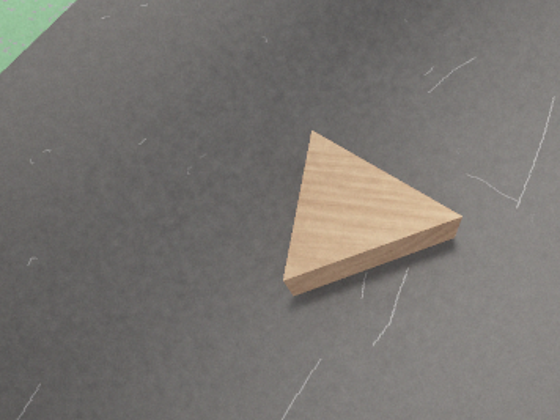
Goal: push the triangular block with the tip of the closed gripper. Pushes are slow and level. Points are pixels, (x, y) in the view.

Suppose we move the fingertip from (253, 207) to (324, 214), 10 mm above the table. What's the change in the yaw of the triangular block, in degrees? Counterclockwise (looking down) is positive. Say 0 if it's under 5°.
0
